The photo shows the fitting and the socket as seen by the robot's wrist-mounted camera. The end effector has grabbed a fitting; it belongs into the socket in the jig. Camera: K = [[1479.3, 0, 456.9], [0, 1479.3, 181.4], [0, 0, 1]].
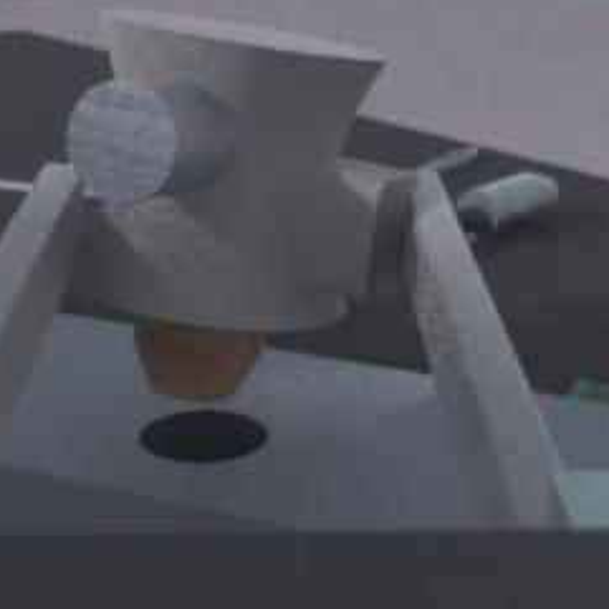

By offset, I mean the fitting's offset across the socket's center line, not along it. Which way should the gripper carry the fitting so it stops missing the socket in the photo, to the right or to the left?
It should carry it to the right.
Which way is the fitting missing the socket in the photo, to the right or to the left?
It's missing it to the left.
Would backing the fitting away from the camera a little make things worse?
No
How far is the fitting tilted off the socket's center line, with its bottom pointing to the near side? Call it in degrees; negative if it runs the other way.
5
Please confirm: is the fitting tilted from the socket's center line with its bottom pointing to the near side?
yes
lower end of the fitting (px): (191, 388)
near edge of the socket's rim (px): (204, 463)
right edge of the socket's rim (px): (268, 434)
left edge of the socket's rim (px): (139, 436)
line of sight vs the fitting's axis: 73°
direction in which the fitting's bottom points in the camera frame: [-0.17, 0.98, 0.14]
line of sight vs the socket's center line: 66°
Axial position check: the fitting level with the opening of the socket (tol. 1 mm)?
no
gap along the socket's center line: 11.3 mm
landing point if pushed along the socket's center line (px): (190, 480)
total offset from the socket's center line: 12.3 mm
